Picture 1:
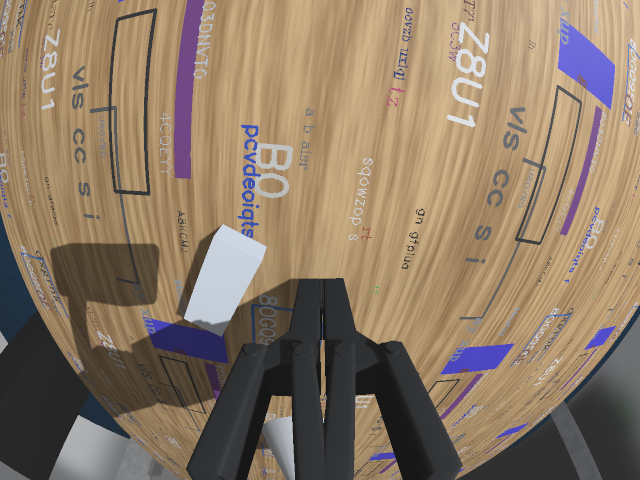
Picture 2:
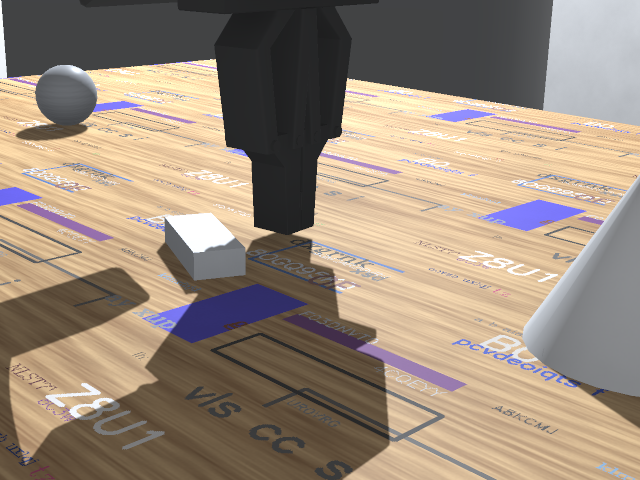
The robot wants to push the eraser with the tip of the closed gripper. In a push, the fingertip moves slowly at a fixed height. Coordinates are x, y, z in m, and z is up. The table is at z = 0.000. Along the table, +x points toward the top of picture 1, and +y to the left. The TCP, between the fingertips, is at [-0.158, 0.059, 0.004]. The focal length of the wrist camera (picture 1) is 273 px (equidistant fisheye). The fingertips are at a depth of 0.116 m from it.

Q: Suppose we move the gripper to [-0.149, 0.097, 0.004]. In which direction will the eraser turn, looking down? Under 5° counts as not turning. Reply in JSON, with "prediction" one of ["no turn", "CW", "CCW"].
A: {"prediction": "CCW"}

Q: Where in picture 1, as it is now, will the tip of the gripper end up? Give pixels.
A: [231, 276]

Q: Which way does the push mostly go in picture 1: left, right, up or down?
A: left

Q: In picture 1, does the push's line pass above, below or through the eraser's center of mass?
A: Above it
